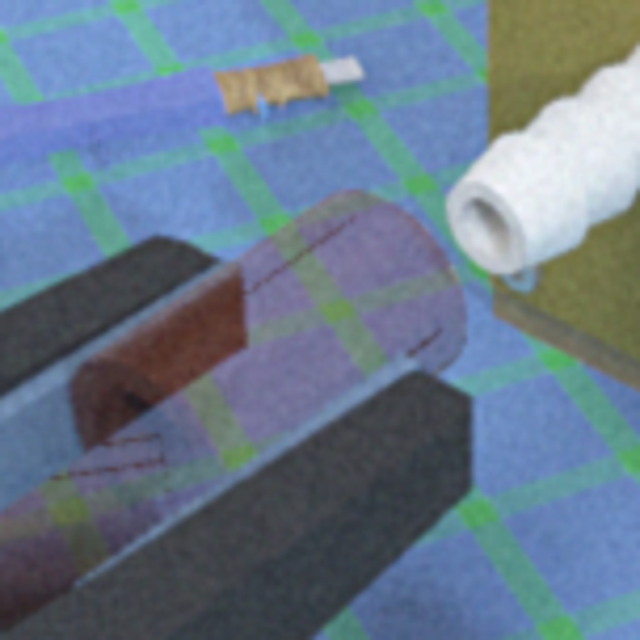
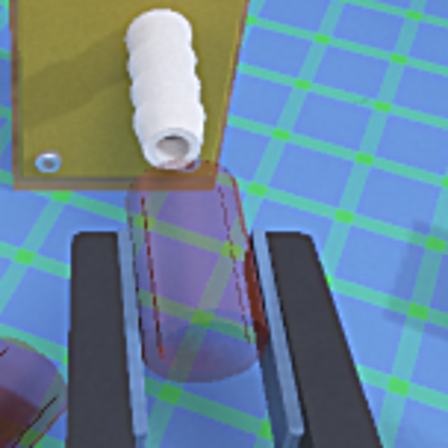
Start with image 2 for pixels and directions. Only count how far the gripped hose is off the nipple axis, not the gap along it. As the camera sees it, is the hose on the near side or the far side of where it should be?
the near side
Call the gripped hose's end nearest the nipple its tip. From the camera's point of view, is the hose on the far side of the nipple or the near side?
The near side
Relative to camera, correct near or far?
Far
